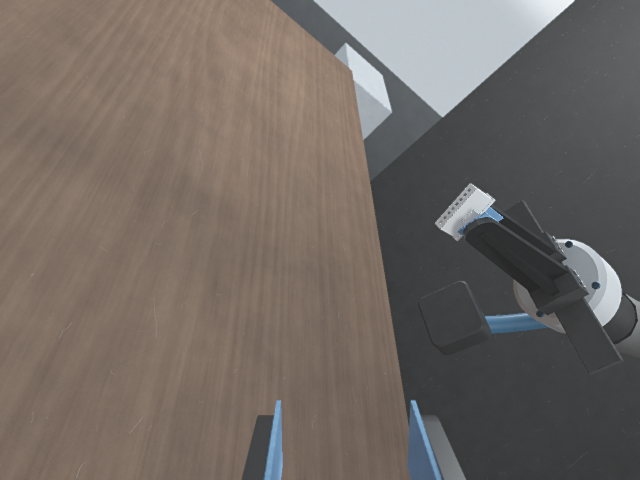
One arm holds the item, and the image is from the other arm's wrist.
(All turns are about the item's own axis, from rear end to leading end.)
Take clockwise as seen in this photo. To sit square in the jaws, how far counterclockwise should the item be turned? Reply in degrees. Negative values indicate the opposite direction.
-16
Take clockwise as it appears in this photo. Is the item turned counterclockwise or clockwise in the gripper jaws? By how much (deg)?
16° counterclockwise
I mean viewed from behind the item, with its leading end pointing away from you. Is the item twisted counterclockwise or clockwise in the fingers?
clockwise
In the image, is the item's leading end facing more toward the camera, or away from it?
toward
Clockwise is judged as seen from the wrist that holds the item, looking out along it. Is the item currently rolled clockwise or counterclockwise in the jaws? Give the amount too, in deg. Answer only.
16° clockwise
